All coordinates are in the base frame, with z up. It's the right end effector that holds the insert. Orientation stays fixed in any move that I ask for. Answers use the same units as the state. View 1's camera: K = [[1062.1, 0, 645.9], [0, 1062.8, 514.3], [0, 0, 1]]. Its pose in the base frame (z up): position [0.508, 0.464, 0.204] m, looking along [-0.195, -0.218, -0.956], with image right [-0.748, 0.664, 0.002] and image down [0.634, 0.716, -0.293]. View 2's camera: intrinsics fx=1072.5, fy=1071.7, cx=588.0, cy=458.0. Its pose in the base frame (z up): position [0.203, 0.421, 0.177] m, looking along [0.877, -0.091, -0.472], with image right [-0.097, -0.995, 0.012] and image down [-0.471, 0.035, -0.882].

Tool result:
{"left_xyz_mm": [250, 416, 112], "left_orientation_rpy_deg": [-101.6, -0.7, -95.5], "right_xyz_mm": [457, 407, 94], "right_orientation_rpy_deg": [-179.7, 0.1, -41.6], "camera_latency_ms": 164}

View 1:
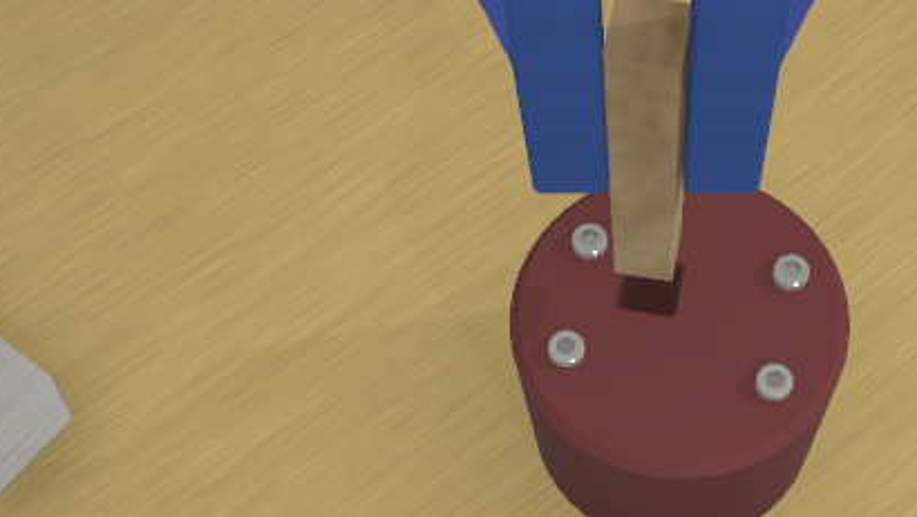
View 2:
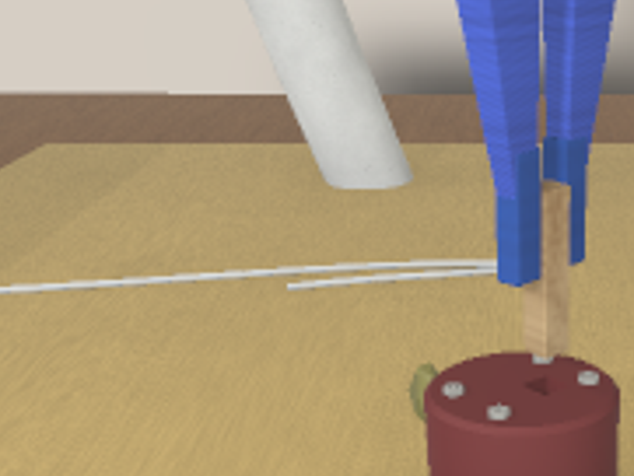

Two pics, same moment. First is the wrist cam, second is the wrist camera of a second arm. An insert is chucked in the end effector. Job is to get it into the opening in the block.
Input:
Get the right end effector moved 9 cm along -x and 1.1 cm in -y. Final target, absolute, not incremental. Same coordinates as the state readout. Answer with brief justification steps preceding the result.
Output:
Now at [457, 407, 94]
Move by [-90, -11, 0]
x: 457 - 90 = 367
y: 407 - 11 = 396
z: 94 + 0 = 94
Final answer: [367, 396, 94]
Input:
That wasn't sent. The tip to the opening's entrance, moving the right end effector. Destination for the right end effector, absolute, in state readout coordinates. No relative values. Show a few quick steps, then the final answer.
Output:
Now at [457, 407, 94]
Move by [0, 0, -10]
x: 457 + 0 = 457
y: 407 + 0 = 407
z: 94 - 10 = 84
Final answer: [457, 407, 84]
